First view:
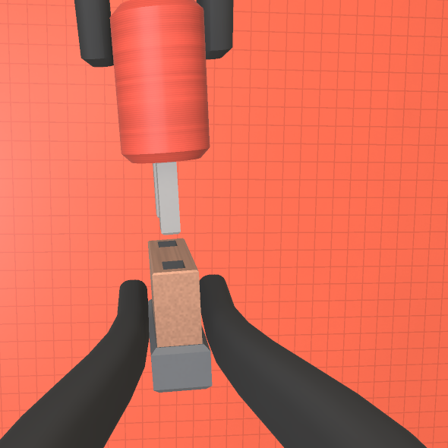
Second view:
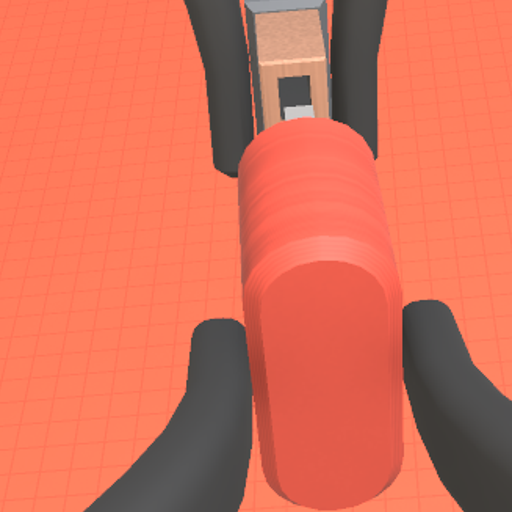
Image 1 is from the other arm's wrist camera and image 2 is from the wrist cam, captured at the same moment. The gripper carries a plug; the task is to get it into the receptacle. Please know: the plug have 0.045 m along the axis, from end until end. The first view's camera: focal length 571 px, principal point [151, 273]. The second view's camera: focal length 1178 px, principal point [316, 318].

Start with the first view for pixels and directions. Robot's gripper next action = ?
It's lined up and straight, so guide it straight in.
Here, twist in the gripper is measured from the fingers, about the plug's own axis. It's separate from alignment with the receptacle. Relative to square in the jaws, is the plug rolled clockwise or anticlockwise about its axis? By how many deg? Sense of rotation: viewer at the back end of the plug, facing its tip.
0°
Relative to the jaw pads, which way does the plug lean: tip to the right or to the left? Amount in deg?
0°
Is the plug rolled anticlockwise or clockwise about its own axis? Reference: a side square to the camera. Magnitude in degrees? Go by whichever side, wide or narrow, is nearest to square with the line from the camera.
3° anticlockwise
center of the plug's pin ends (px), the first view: [167, 223]
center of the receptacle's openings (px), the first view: [170, 253]
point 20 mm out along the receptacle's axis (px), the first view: [164, 167]
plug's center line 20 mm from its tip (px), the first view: [161, 135]
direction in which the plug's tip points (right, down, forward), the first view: [0.07, 0.96, 0.26]
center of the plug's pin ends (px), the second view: [304, 189]
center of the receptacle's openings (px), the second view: [299, 162]
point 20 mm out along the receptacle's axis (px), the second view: [308, 238]
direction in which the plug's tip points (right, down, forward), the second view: [-0.07, -0.63, 0.77]
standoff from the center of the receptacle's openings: 7 mm
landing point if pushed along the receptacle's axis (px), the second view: [301, 164]
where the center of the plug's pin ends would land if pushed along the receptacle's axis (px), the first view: [169, 253]
